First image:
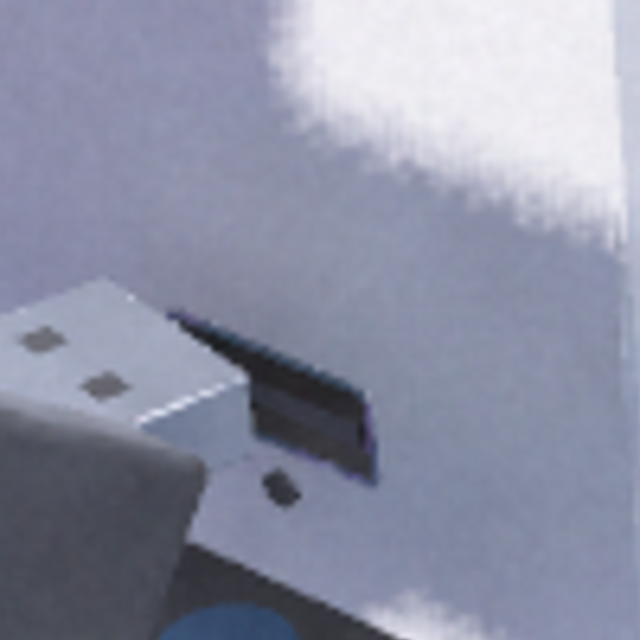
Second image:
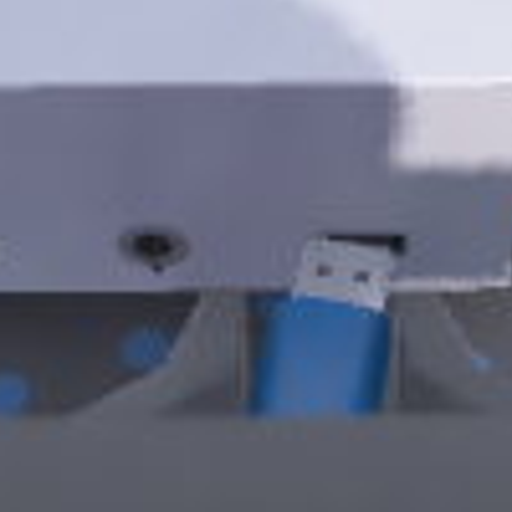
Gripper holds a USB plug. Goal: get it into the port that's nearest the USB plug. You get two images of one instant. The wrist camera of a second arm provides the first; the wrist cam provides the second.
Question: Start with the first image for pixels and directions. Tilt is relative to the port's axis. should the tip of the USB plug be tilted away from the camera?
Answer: yes

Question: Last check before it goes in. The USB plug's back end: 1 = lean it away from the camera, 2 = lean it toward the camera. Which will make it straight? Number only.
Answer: 2

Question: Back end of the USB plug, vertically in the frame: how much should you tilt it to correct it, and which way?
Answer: 11°, down

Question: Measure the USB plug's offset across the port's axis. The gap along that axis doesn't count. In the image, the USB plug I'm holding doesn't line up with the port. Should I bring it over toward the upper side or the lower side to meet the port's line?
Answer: lower

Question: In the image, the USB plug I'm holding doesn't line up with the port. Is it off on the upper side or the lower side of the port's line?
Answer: upper

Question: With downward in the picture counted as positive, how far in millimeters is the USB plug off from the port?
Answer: -3.7 mm
